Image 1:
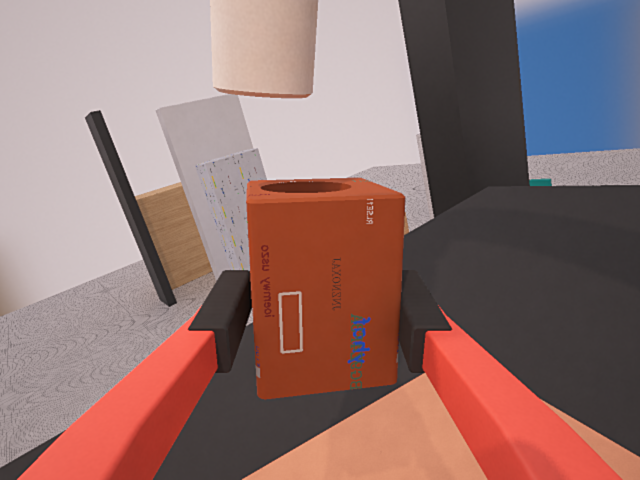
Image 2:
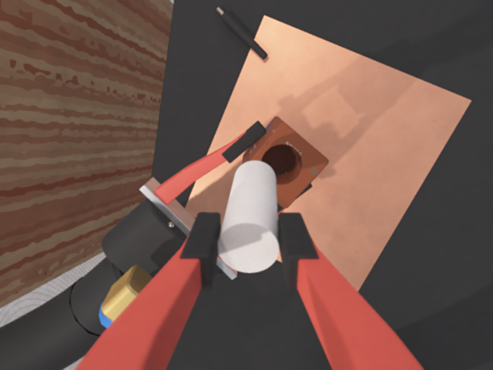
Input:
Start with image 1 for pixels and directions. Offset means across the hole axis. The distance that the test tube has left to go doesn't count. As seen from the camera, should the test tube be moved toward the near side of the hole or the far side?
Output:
far
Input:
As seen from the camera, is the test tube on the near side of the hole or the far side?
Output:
near
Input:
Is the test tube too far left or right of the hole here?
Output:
left
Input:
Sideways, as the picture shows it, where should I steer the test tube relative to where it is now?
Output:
Further right
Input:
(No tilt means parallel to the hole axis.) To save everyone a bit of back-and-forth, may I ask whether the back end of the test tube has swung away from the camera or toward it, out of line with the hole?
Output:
Toward
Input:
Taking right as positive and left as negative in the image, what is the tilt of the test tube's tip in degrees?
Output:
-4°
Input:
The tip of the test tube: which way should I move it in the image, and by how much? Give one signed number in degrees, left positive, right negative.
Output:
-4°
